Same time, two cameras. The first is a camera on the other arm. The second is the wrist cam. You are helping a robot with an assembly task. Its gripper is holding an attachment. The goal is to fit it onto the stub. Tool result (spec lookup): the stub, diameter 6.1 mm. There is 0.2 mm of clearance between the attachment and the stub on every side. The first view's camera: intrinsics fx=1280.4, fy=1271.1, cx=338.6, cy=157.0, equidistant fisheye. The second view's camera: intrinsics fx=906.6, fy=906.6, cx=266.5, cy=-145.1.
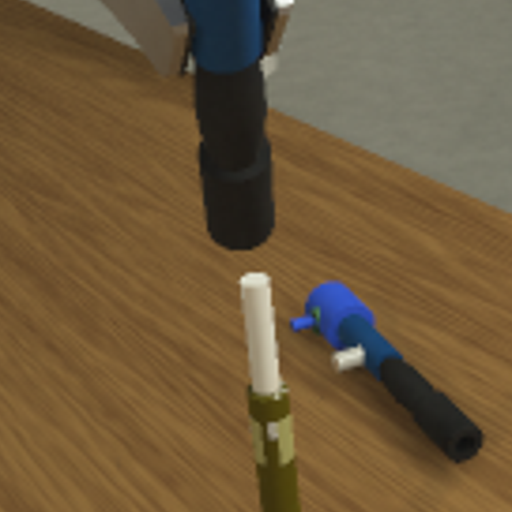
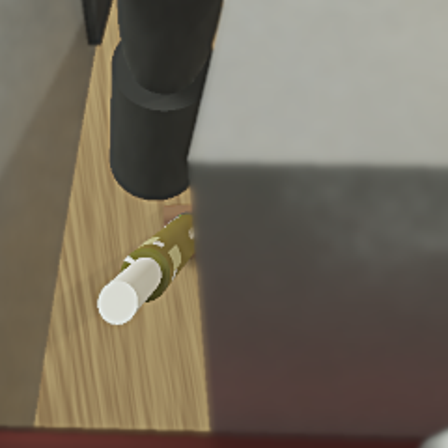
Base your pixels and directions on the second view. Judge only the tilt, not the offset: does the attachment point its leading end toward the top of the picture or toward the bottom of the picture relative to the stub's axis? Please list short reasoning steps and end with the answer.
Leading end at (156, 157)
30 mm back along its center line: (168, 23)
If it were straight, that would be at (115, 166)
The difference has a component of 144.5 px toward the top of the picture
At about 9.64 px/mm, that's 144.5 / 9.64 = 15.0 mm
Its tail end leans asin(15.0 / 30) = 30° that way, so its leading end points toward the bottom of the picture
=> down
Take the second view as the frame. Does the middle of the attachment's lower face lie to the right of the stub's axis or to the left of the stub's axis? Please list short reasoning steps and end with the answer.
Leading end at (156, 157), stub at (117, 302)
Gap along the axis ≈ 24.4 mm
Pushed straight on, it lands at (177, 152)
Its miss has a component of 54.8 px to the right
Scale that way ≈ 6.37 px/mm
Offset = 54.8 / 6.37 = 8.6 mm
=> right
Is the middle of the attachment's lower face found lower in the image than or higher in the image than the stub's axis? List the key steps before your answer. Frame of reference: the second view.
Leading end at (156, 157), stub at (117, 302)
Gap along the axis ≈ 24.4 mm
Pushed straight on, it lands at (177, 152)
Its miss has a component of 150.0 px toward the top of the picture
Scale that way ≈ 6.87 px/mm
Offset = 150.0 / 6.87 = 21.8 mm
=> higher
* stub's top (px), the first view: (254, 279)
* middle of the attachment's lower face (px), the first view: (240, 223)
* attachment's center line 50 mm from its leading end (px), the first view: (225, 42)
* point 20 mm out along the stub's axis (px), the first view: (244, 192)
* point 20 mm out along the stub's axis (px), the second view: (90, 330)
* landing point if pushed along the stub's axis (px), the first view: (253, 337)
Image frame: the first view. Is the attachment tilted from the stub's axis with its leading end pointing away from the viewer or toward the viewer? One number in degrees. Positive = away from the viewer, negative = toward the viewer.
31
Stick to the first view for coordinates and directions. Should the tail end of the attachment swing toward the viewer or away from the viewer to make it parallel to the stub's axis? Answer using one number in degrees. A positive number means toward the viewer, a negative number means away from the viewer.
-31
